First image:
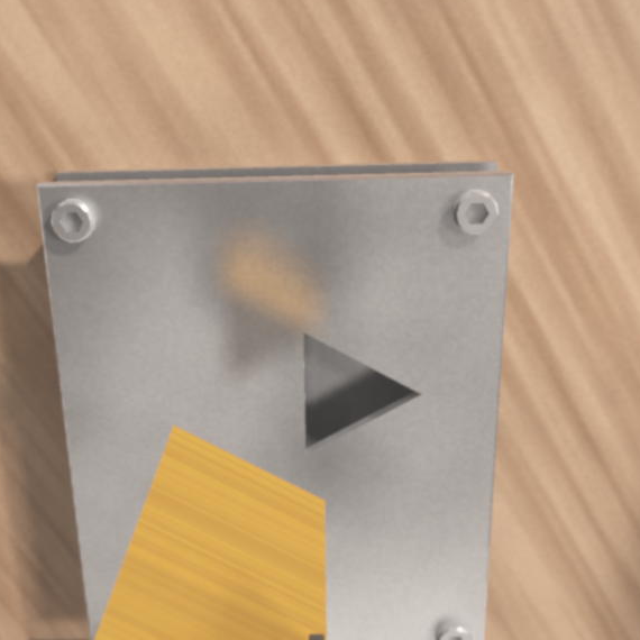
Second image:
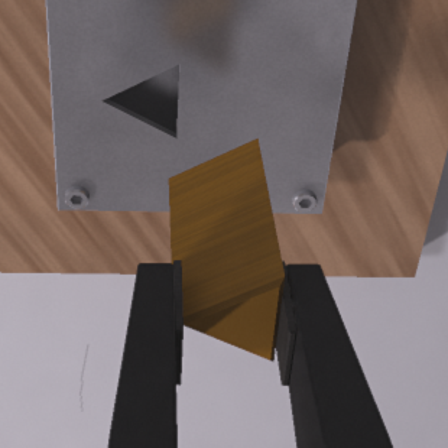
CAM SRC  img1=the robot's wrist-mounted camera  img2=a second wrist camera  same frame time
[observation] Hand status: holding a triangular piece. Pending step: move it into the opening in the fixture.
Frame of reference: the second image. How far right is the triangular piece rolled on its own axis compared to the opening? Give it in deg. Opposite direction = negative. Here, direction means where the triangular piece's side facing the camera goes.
0

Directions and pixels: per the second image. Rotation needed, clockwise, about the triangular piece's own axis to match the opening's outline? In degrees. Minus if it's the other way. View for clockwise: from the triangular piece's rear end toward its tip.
0
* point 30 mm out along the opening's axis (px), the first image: (353, 495)
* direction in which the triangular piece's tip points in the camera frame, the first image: [0.07, -0.31, 0.95]
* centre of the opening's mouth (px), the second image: (152, 101)
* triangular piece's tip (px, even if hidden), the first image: (228, 496)
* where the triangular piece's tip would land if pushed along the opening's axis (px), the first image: (245, 397)
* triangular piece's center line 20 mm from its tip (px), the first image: (208, 599)

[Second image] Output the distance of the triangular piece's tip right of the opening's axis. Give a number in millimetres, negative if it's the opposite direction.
16

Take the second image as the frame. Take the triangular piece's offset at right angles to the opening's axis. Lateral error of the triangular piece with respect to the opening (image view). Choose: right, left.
Right

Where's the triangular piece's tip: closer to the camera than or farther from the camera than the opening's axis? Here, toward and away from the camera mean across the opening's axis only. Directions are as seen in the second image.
farther

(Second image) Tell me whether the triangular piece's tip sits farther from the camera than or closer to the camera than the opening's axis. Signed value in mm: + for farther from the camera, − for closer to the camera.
1
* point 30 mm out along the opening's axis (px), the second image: (151, 177)
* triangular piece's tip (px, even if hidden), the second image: (225, 175)

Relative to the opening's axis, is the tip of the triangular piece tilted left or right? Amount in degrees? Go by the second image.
left, 1°
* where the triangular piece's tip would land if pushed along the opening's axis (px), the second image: (217, 101)
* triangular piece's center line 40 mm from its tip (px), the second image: (243, 316)
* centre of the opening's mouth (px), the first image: (343, 395)

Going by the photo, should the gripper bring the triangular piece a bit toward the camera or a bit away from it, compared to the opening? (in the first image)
A bit toward the camera, 1 mm.
